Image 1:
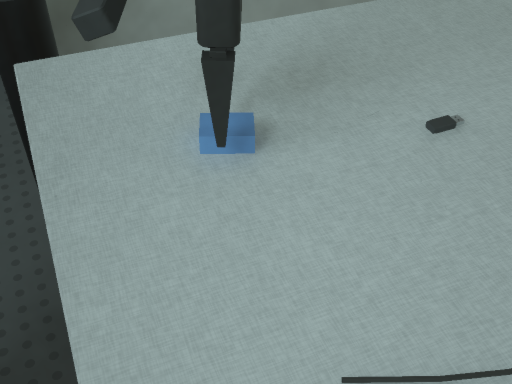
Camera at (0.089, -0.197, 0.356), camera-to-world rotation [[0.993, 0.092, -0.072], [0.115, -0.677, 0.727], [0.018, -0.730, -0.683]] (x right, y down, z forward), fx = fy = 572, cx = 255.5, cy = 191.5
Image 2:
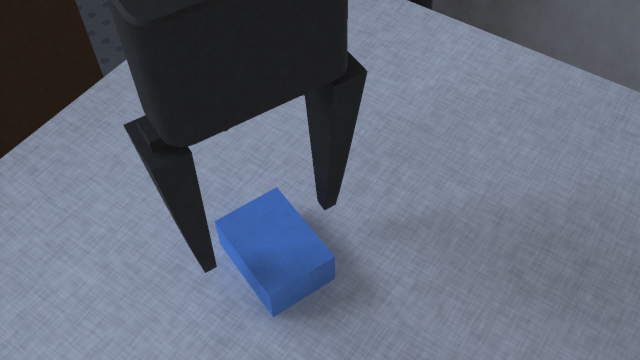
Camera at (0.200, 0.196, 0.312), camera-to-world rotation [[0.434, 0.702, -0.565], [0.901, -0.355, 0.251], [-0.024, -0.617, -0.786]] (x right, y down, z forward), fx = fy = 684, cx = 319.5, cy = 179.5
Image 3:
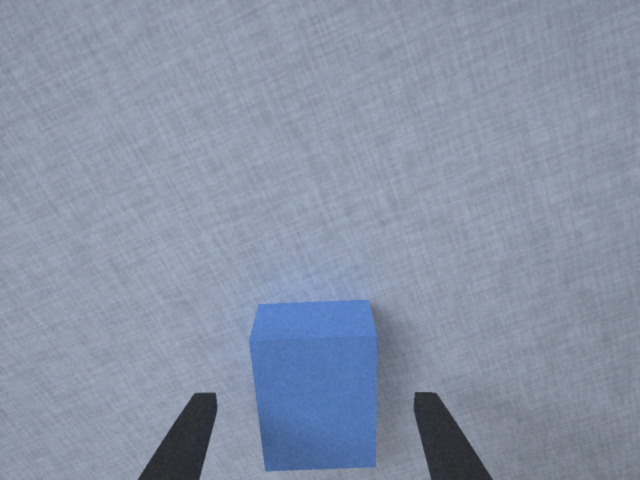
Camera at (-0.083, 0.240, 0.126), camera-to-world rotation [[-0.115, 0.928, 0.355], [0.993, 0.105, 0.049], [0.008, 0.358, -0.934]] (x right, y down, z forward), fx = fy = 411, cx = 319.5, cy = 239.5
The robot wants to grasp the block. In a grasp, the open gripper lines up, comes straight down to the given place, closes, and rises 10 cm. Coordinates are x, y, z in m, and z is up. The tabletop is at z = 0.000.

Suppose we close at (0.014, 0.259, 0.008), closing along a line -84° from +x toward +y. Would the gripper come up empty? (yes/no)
no
